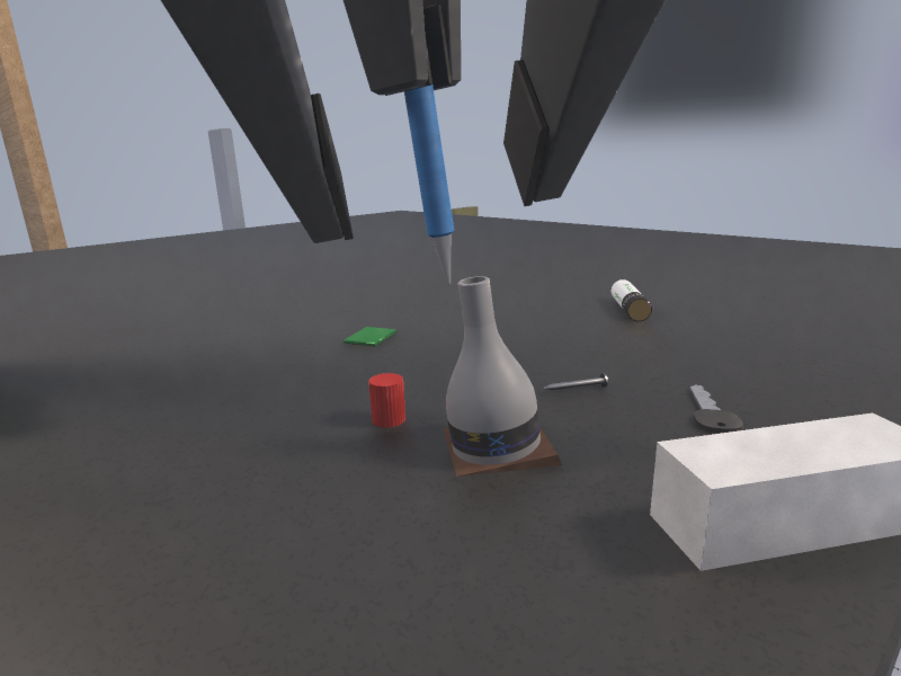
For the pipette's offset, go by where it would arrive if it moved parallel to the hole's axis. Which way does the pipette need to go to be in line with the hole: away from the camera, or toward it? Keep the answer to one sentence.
It needs to go away from the camera.
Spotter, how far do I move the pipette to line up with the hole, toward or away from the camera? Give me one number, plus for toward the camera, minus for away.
-32.3 mm
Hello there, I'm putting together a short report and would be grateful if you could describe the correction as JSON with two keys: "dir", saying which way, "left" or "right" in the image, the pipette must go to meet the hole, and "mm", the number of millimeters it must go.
{"dir": "right", "mm": 9.3}
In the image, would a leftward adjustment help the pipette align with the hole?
No
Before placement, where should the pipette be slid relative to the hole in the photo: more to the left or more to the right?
It should be slid more to the right.
